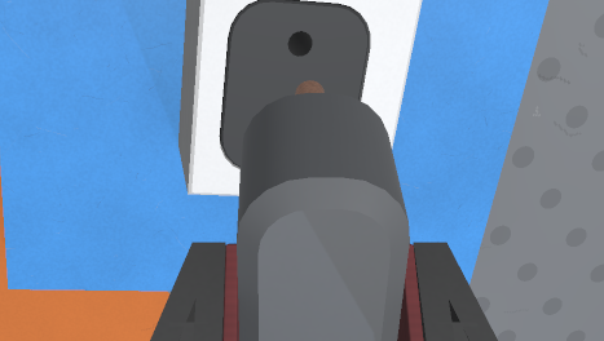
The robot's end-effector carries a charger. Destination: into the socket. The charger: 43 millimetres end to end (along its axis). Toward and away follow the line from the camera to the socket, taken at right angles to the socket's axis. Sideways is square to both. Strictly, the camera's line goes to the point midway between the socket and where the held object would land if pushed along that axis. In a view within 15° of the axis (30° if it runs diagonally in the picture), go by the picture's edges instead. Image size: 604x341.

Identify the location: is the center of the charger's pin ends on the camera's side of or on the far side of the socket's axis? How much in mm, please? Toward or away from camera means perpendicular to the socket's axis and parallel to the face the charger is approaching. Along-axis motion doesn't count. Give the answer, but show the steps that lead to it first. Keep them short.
Leading end at (307, 150), socket at (293, 92)
Gap along the axis ≈ 39.2 mm
Pushed straight in, it lands at (267, 72)
Its miss has a component of 30.4 px towards the camera
Scale that way ≈ 4.91 px/mm
Offset = 30.4 / 4.91 = 6.2 mm
Final answer: 6.2 mm to the camera's side
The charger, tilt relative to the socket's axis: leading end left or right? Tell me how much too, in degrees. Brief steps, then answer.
Leading end at (307, 150)
30 mm back along its center line: (316, 262)
If it were straight, that would be at (354, 240)
The difference has a component of 44.6 px left
At about 7.85 px/mm, that's 44.6 / 7.85 = 5.7 mm
Its rear end leans asin(5.7 / 30) = 11° that way, so its leading end points right
Final answer: 11° right
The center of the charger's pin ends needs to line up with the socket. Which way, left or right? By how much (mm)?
2.6 mm right
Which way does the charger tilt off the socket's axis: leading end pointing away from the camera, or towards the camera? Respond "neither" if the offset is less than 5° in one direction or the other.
neither
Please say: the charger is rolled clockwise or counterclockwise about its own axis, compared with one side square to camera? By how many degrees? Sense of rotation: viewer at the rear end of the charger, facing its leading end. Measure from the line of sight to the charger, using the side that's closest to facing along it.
5° clockwise
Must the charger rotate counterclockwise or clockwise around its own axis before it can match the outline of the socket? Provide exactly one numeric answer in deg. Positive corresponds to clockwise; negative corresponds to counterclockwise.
+7
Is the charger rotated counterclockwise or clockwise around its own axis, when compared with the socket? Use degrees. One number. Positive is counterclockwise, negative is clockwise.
+7
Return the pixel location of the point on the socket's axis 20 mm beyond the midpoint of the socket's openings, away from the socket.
(314, 129)
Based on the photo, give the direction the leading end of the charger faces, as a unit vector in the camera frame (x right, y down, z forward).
[0.00, -0.64, 0.77]
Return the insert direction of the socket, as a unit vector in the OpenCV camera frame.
[-0.16, -0.55, 0.82]
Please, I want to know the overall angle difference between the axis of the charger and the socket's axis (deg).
11
